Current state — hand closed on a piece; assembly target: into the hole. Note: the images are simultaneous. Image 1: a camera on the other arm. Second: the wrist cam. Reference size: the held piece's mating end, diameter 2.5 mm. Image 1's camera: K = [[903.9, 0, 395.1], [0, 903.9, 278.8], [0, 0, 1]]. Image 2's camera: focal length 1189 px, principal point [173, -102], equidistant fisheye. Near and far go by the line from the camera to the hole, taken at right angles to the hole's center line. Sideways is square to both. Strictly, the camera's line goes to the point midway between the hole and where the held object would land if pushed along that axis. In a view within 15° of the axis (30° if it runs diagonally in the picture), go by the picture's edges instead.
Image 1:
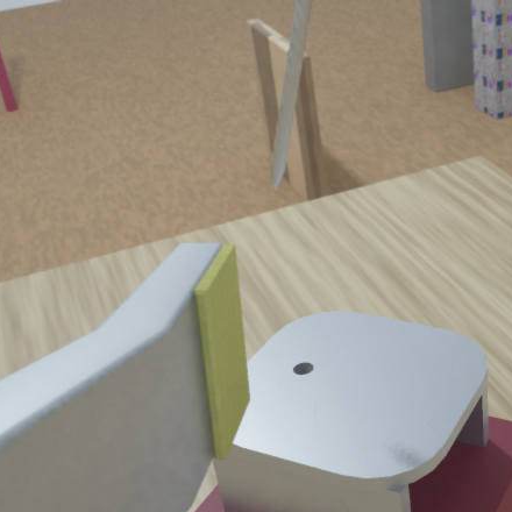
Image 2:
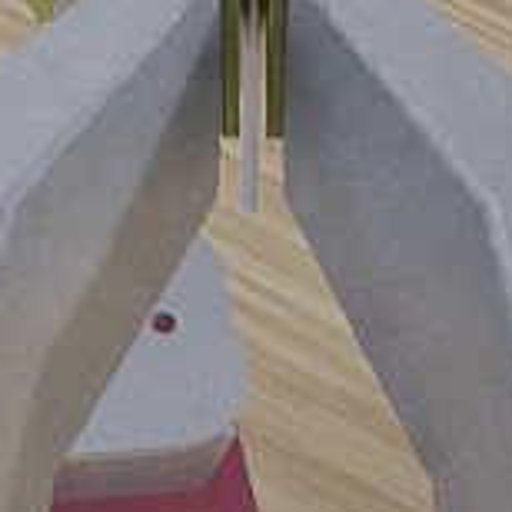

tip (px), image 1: [274, 189]
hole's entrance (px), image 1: [303, 368]
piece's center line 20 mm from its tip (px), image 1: [291, 84]
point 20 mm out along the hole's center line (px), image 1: [288, 279]
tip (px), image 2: [250, 214]
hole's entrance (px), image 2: [163, 322]
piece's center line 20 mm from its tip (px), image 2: [252, 133]
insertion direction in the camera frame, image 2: [-0.21, 0.77, 0.61]
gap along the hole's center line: 35.2 mm
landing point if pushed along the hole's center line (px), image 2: [189, 346]
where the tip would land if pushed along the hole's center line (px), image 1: [300, 352]
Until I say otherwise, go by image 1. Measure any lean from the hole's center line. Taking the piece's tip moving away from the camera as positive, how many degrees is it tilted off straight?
5°
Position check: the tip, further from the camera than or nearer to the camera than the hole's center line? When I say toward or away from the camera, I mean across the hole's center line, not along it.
further
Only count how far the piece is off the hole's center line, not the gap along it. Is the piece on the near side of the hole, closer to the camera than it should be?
No
